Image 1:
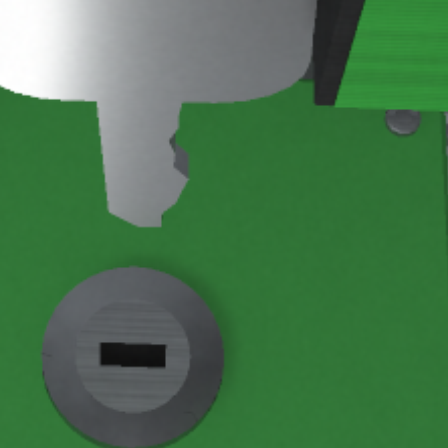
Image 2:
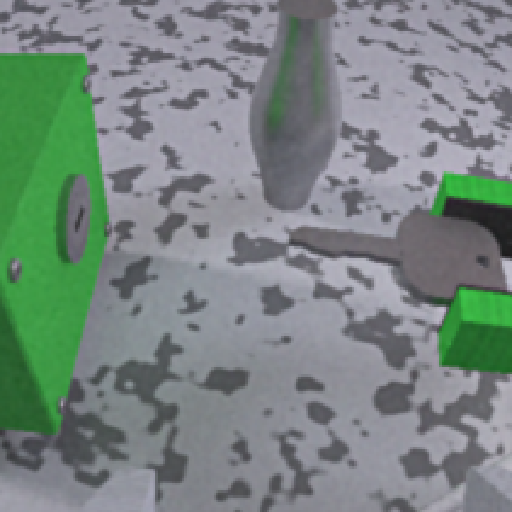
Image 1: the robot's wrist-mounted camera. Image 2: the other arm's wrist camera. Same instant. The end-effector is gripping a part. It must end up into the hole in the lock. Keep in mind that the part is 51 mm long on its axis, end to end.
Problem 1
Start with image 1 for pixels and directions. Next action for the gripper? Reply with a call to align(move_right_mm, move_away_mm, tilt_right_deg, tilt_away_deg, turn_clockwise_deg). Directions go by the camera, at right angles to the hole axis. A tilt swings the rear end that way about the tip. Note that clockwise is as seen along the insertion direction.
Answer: align(-0.9, 0.0, 3, -4, 0)
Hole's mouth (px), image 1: (132, 355)
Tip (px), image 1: (150, 214)
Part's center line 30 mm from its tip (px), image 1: (140, 55)
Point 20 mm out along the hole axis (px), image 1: (135, 304)
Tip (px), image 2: (288, 239)
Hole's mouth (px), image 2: (79, 219)
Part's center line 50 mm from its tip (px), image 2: (495, 268)
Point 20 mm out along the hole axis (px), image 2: (164, 225)
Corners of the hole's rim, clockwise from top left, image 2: (82, 203), (83, 211), (76, 235), (74, 226)
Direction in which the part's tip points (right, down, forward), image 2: [-0.99, -0.10, -0.04]
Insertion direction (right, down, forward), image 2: [-0.99, -0.10, 0.05]
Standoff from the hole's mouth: 48.0 mm
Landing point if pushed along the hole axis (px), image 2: (78, 221)
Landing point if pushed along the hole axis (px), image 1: (140, 355)
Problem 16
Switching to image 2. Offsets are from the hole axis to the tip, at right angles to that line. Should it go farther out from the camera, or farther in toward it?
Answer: Farther out from the camera, 0.6 mm.
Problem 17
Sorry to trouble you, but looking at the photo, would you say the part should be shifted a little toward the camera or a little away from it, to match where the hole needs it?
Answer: away
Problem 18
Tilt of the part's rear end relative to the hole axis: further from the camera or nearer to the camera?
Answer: Further
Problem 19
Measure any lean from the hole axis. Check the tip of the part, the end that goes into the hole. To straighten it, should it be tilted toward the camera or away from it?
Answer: Away from it
